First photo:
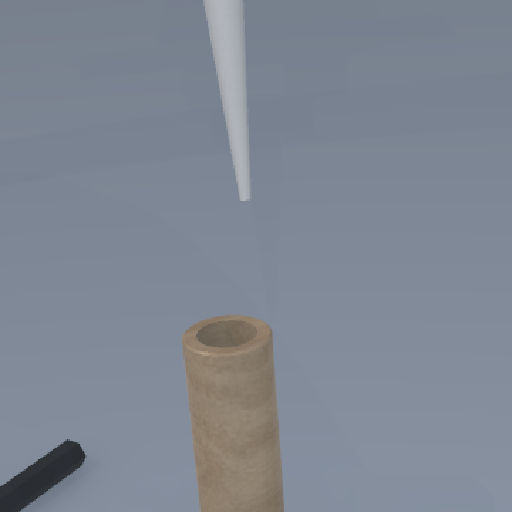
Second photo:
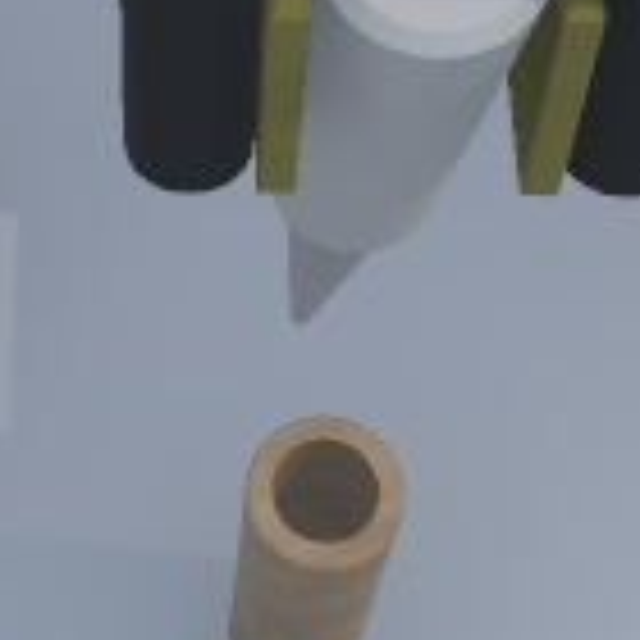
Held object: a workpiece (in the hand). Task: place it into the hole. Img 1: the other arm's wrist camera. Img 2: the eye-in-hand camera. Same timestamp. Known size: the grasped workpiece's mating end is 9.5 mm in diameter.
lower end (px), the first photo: (245, 199)
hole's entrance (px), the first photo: (226, 333)
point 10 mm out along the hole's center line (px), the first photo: (222, 282)
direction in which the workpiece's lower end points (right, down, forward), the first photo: [0.11, 0.95, 0.31]
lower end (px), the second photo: (300, 315)
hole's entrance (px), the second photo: (325, 490)
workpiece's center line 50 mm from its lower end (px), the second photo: (347, 186)
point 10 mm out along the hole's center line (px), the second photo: (332, 459)
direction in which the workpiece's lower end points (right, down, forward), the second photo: [-0.01, 0.31, 0.95]
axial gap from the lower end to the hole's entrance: 27.8 mm
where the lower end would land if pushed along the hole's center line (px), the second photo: (284, 415)
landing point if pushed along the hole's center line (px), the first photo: (257, 349)
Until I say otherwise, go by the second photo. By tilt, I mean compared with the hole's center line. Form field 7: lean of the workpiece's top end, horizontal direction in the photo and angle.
Right, 2.6°
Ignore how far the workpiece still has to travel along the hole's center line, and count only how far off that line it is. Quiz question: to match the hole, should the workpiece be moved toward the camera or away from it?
Toward it
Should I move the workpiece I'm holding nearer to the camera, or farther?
I should move it nearer.
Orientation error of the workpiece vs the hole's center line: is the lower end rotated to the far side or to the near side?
far side
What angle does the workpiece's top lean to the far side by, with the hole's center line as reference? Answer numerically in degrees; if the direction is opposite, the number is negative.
-11.0
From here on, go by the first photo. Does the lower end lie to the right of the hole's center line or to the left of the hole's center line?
right
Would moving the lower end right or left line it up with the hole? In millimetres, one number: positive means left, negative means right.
5.1
